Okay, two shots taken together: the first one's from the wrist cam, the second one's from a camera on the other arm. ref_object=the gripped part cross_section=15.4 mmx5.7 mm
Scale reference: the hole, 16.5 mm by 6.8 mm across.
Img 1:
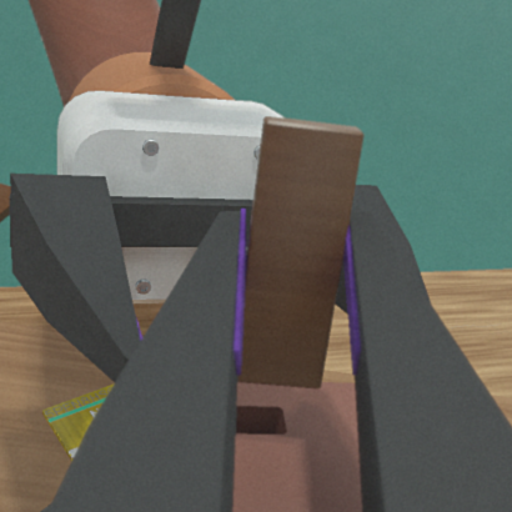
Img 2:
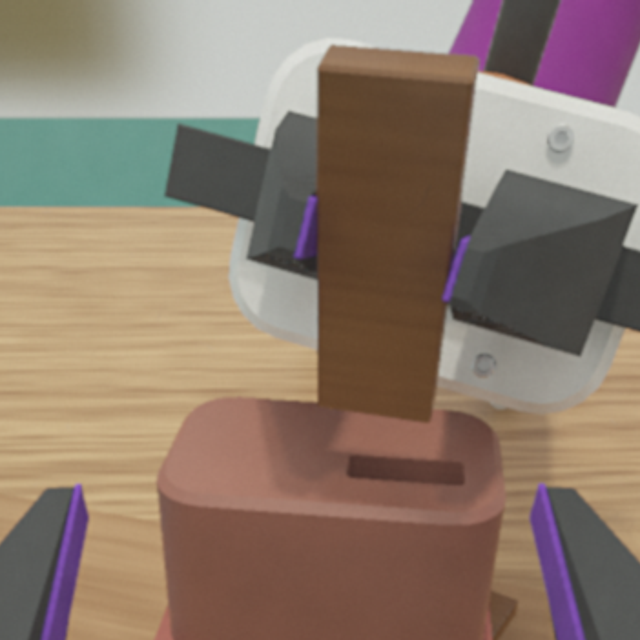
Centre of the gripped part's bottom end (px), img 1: (276, 378)
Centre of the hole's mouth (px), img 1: (240, 419)
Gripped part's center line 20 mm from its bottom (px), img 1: (291, 272)
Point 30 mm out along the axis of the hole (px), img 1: (269, 289)
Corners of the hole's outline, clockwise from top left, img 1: (194, 404), (282, 406), (287, 434), (196, 433)
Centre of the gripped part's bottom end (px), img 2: (376, 403)
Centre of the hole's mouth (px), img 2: (405, 469)
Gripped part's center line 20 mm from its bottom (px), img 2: (384, 277)
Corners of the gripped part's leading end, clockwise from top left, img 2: (328, 384), (432, 399), (427, 423), (320, 407)
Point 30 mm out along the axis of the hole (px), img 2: (424, 259)
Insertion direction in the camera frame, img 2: [0.00, 0.82, 0.58]
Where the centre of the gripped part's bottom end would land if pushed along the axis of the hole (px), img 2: (372, 468)
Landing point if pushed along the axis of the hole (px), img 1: (266, 418)
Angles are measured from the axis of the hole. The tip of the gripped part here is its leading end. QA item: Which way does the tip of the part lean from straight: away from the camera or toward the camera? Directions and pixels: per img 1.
The tip leans 15° toward the camera.
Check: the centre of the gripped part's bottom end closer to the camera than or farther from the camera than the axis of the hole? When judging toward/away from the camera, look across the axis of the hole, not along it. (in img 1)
Farther
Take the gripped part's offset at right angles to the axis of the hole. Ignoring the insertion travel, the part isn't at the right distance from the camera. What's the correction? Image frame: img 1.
Bring it closer to the camera.
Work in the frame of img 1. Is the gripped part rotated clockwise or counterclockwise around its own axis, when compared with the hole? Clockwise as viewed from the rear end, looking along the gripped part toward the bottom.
Clockwise
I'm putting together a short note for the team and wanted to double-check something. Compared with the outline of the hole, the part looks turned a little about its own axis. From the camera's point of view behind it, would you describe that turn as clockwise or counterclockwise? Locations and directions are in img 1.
Clockwise
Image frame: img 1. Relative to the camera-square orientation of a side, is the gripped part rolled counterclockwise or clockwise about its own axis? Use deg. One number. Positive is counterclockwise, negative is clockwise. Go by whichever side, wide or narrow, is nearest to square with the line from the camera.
8
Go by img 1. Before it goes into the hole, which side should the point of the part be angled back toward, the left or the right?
It should be angled back toward the left.
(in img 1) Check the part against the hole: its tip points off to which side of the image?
Right
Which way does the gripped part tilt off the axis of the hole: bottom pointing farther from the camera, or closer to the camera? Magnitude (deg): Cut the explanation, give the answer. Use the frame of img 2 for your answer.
16 degrees farther
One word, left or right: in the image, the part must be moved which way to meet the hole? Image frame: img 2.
right
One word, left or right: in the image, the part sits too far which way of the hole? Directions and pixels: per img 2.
left
